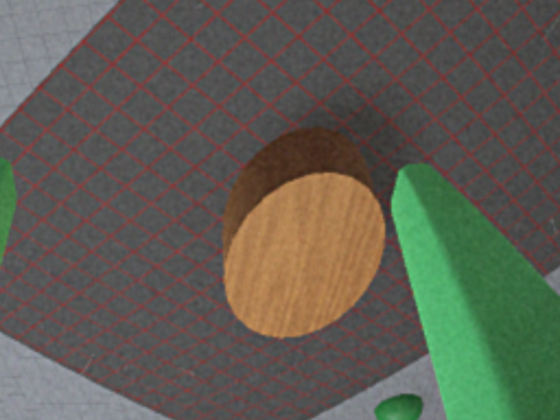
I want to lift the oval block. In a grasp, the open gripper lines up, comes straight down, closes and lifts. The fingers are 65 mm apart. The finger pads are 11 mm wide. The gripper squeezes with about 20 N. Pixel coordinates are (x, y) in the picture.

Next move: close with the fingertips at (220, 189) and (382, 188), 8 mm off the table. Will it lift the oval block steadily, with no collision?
Yes.
